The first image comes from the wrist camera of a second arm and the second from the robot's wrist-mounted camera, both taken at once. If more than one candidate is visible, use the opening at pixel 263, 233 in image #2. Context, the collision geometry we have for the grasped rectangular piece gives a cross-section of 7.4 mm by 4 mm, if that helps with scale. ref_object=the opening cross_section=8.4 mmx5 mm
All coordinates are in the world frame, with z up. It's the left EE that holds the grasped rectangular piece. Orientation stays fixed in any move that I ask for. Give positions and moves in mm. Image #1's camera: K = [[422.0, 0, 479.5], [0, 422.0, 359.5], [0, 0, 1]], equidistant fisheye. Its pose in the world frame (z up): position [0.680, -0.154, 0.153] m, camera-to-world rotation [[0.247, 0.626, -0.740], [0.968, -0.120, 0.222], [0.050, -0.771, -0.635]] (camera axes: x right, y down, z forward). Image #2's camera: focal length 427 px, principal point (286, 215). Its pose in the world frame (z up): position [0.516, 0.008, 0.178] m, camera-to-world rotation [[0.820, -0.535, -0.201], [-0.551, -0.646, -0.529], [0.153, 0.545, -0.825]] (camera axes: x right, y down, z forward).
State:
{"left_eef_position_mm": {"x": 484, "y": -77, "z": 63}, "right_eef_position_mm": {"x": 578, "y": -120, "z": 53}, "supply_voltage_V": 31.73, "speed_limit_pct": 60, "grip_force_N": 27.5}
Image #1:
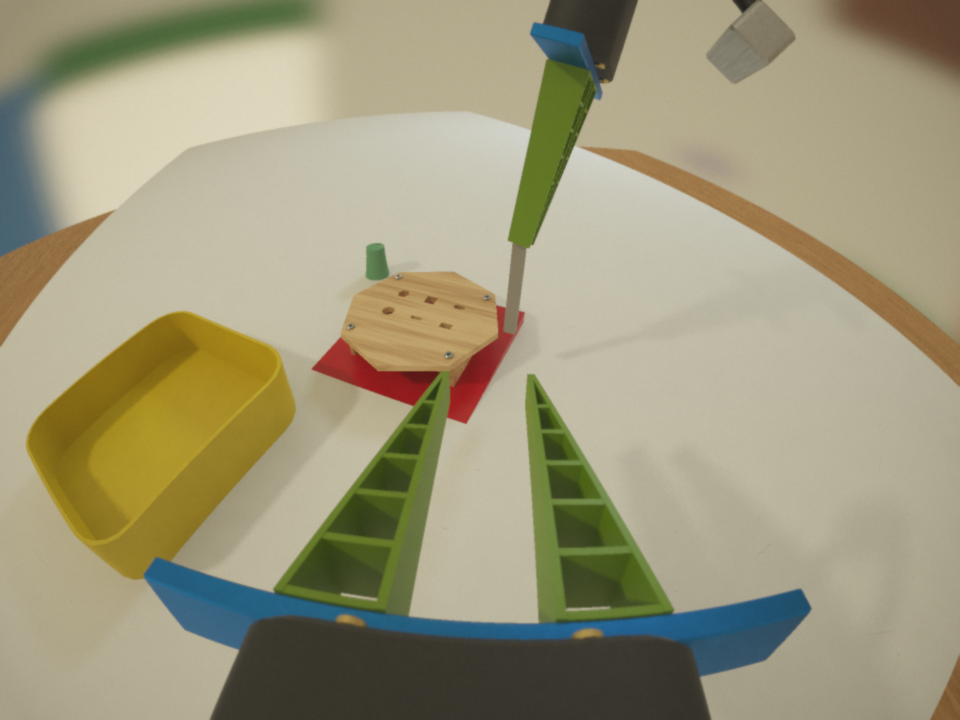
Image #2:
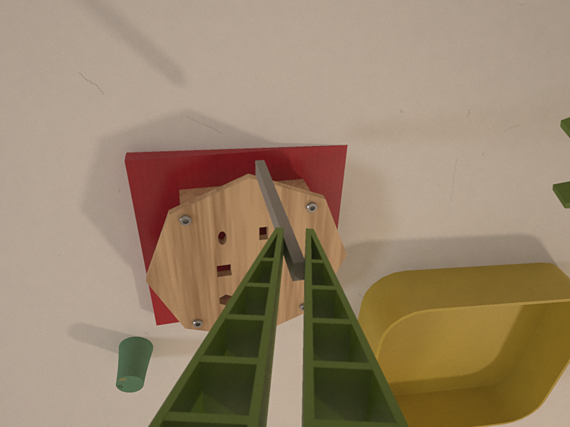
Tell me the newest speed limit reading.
60%

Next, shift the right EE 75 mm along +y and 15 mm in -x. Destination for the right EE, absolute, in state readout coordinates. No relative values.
{"x": 563, "y": -45, "z": 53}
